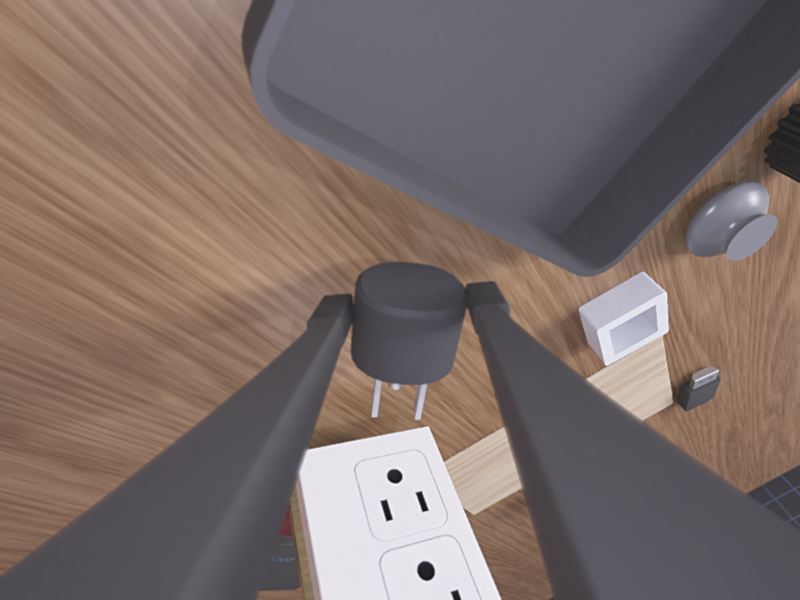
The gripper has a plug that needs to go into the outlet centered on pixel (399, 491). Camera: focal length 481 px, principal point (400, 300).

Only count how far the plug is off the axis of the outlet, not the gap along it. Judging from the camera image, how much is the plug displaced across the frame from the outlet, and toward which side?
8.7 mm toward the left
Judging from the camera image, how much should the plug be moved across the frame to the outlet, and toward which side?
8.7 mm toward the right
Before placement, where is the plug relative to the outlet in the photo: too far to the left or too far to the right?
It's too far to the left.
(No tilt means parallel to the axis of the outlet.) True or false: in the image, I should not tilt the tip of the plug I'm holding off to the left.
False
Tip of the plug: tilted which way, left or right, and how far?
3.0° to the right
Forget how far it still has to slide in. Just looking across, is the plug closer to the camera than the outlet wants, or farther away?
farther away
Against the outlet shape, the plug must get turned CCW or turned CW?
CCW
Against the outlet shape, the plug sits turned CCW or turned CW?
CW
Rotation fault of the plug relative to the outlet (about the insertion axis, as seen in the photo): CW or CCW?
CW
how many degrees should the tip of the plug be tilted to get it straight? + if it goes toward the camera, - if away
-6.2°
